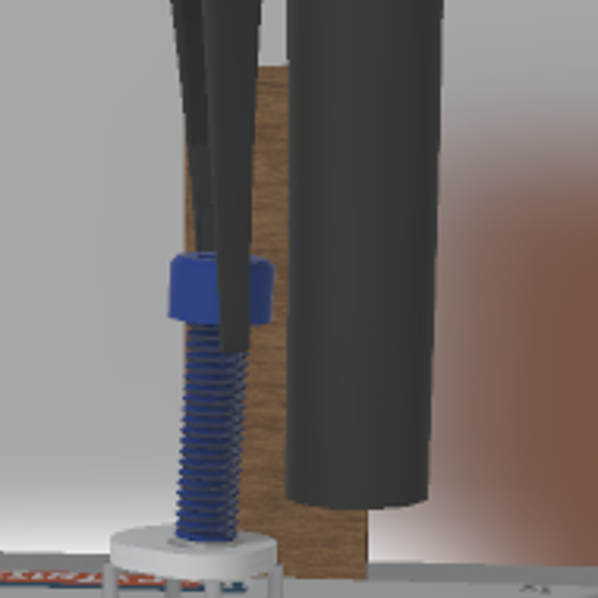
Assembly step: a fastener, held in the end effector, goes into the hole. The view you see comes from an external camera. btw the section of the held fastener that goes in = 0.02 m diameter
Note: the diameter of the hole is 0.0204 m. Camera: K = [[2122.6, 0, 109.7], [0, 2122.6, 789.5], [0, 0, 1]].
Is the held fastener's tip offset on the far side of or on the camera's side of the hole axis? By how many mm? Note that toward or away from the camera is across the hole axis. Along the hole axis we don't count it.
Can't tell exactly from this view: probably between 11 mm to the camera's side and 10 mm to the far side. A closer look or another angle would help.
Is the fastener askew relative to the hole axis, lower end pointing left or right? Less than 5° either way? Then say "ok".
ok
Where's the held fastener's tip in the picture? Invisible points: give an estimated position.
(205, 536)
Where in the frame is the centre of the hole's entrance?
(206, 541)
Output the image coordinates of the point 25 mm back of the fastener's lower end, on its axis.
(210, 455)
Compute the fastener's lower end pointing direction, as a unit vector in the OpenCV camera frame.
[-0.05, 0.94, 0.34]
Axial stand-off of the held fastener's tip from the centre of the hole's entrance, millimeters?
2 mm
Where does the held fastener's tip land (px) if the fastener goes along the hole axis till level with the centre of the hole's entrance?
(205, 543)
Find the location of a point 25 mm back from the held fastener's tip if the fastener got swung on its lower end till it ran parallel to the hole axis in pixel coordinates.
(206, 455)
